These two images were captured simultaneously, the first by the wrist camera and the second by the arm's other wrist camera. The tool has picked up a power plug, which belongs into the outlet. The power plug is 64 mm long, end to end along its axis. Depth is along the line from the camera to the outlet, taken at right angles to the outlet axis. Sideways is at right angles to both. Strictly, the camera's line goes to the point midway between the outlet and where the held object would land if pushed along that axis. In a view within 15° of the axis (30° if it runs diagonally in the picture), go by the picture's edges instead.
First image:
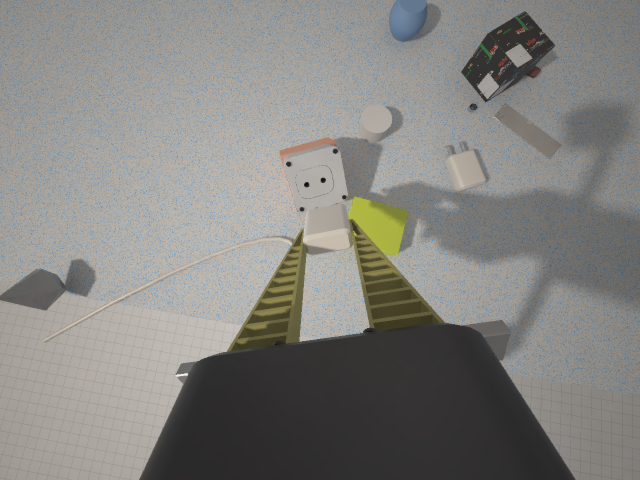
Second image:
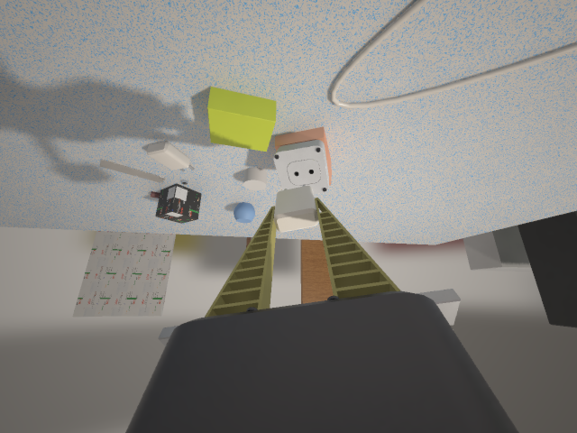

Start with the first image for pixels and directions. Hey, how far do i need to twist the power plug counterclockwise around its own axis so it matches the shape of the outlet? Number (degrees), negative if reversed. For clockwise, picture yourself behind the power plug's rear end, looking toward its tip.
0
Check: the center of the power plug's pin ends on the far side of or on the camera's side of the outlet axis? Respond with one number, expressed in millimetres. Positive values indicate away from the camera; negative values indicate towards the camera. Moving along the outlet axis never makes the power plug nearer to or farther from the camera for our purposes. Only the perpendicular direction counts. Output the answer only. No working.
8
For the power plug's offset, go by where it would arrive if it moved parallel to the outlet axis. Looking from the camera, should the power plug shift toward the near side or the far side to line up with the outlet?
Near side
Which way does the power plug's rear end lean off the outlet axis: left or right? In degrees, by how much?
11 degrees left
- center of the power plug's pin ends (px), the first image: [326, 207]
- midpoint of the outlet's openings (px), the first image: [315, 182]
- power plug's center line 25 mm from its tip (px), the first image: [327, 219]
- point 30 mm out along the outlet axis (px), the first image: [319, 190]
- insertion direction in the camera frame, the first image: [-0.17, -0.46, 0.87]
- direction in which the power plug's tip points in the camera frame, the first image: [0.01, -0.53, 0.85]
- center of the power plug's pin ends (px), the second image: [294, 188]
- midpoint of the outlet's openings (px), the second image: [303, 172]
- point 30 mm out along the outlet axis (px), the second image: [300, 183]
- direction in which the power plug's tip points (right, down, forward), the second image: [0.01, -0.53, 0.85]
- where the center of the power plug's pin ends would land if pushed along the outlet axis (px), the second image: [302, 166]
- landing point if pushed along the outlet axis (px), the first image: [317, 189]
